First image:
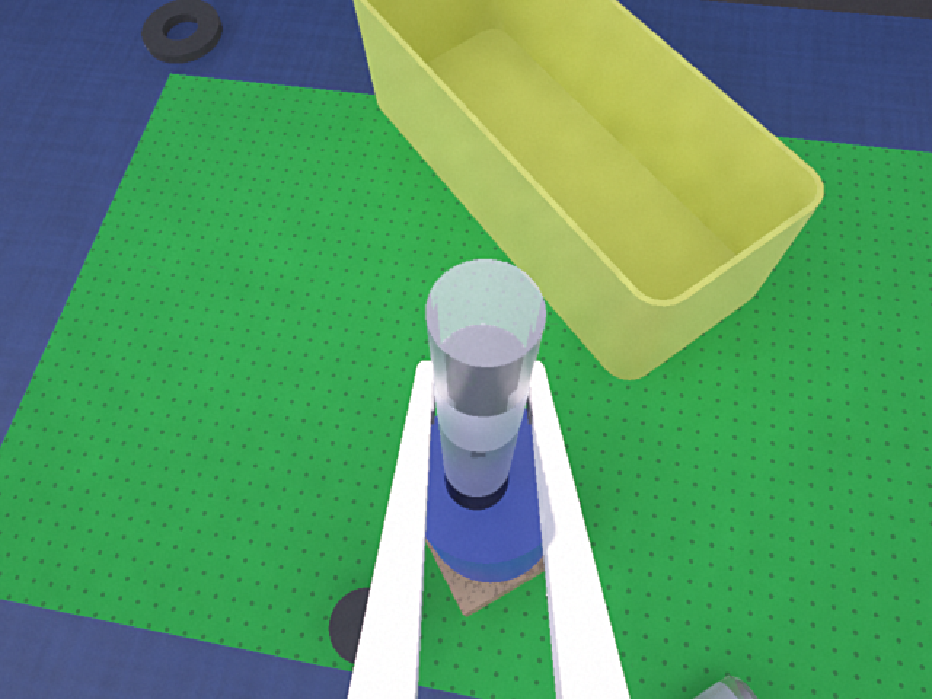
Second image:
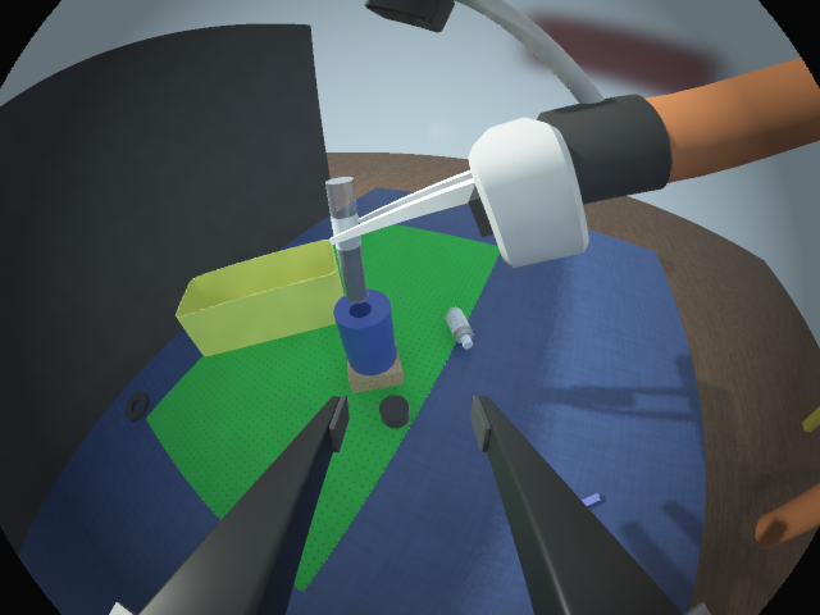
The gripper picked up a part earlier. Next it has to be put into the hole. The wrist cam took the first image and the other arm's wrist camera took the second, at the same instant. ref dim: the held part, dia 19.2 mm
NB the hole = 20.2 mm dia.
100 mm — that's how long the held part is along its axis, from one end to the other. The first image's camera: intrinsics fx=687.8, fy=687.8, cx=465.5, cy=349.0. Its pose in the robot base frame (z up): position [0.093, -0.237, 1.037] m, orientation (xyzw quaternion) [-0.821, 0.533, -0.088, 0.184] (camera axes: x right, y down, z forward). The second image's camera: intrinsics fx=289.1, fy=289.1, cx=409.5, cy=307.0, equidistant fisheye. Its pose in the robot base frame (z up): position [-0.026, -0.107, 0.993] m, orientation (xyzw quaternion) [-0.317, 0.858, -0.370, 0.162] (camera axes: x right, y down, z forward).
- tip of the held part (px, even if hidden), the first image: (476, 464)
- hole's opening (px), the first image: (476, 477)
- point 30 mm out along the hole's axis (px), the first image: (472, 452)
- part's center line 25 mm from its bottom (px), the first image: (478, 440)
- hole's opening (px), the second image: (360, 309)
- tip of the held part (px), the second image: (357, 297)
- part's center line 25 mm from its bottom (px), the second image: (353, 272)
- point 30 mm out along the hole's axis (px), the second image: (354, 282)
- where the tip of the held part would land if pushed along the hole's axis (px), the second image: (359, 309)
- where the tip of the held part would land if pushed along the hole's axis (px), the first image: (478, 475)

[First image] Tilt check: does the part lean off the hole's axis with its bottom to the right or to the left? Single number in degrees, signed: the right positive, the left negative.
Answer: -3

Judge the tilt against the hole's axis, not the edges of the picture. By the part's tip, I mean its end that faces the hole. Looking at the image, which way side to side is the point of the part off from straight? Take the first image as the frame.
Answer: Left

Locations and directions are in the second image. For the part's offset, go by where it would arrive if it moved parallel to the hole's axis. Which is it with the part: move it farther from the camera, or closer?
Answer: Move it closer to the camera, 1 mm.

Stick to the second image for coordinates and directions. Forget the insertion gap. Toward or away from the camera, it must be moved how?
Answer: Toward the camera

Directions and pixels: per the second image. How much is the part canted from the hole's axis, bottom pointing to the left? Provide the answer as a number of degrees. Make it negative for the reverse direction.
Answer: 2

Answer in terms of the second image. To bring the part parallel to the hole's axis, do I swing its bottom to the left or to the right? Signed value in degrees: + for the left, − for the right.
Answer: -2
